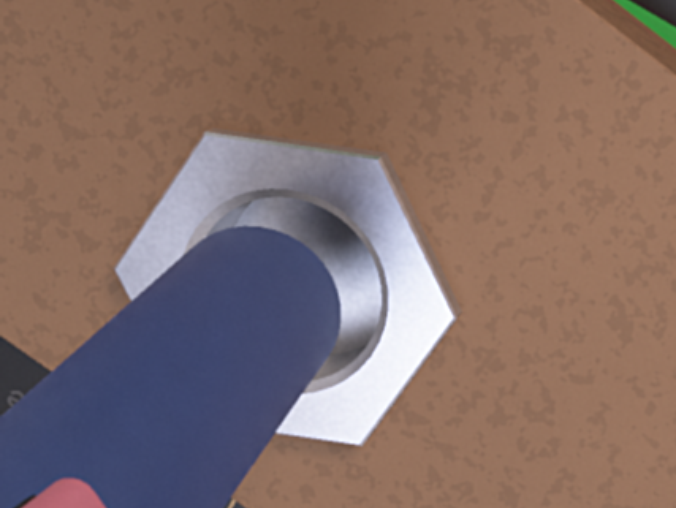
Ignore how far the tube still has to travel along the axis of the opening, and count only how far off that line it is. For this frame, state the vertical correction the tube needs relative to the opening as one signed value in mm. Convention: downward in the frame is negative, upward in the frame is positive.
-0.8 mm
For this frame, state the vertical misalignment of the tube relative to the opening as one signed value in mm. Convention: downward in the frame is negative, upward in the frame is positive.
+0.8 mm
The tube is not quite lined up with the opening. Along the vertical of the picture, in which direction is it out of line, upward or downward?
Upward
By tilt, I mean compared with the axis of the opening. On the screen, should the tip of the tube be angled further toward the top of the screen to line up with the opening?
No
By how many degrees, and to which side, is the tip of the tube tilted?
5° to the left
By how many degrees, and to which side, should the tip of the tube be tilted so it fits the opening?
5° to the right
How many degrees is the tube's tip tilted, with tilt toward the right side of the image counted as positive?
-5°
